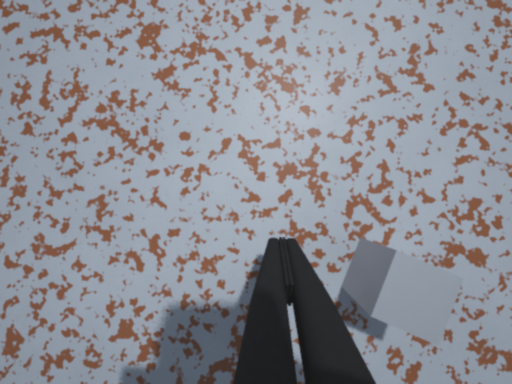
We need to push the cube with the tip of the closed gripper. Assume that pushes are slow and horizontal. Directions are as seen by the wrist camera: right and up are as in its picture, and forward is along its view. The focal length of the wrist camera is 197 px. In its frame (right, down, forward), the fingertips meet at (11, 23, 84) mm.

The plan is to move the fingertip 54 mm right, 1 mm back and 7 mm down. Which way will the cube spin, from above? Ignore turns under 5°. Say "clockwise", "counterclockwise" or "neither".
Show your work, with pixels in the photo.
The push goes from (281, 246) to (410, 264).
In the photo, it goes mostly right.
The center of mass is at (393, 282). Projected to the push's height, it's at (401, 287).
The push's line passes above the center of mass.
Pushing right, above the center of mass, turns it clockwise.
Answer: clockwise

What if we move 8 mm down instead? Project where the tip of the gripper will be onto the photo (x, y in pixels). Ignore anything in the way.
(281, 264)

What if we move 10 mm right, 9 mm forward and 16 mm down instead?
(299, 275)
